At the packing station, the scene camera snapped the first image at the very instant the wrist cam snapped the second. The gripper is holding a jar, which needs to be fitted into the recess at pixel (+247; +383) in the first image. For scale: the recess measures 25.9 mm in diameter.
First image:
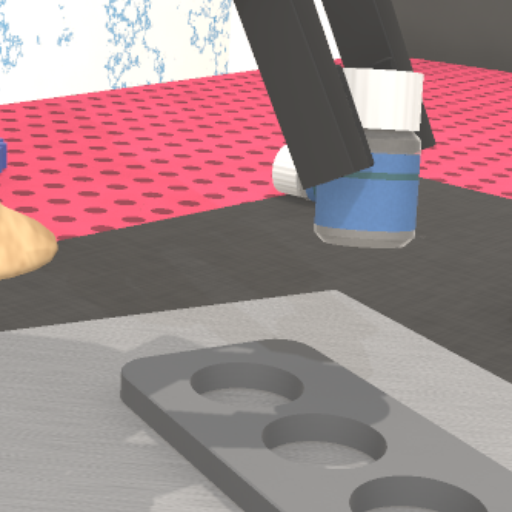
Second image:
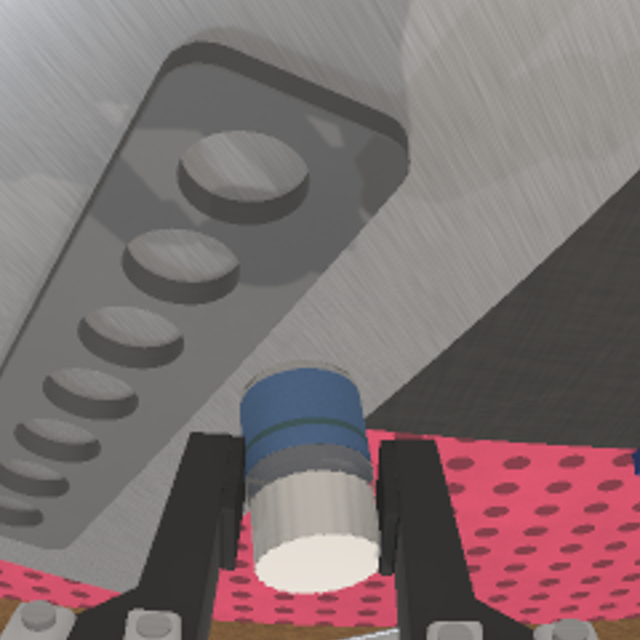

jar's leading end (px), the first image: (363, 243)
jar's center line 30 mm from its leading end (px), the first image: (372, 103)
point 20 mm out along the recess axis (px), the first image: (253, 300)
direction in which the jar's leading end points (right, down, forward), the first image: [-0.06, 0.99, 0.15]
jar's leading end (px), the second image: (298, 390)
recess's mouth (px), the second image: (243, 180)
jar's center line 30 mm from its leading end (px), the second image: (315, 530)
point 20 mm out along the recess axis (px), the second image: (234, 259)
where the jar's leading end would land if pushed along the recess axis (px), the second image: (304, 248)
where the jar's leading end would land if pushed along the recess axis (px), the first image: (348, 390)
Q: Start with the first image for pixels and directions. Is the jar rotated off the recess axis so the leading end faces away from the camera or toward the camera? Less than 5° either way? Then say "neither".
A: toward
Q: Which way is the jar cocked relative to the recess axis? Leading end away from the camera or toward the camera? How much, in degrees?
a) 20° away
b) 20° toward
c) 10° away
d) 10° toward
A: d
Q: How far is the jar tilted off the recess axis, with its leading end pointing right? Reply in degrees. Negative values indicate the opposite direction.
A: +2
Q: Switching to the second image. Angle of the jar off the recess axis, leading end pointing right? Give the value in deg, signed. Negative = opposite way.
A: -7
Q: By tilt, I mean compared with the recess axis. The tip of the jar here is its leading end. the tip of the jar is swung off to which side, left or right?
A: left
